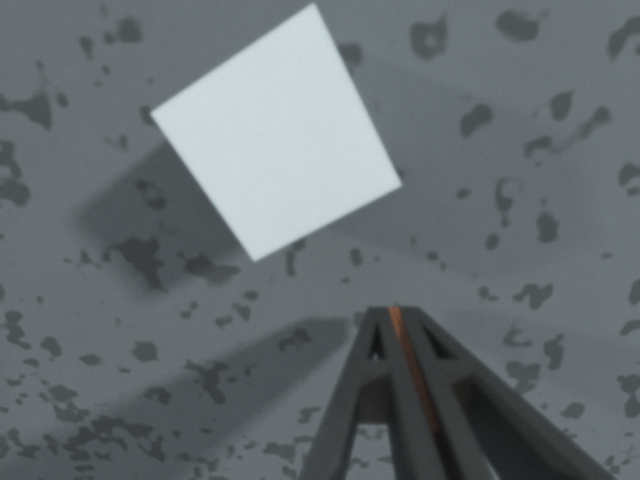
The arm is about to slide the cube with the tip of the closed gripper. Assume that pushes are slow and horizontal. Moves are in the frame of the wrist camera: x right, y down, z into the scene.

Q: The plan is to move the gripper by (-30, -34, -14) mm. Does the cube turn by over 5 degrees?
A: Yes
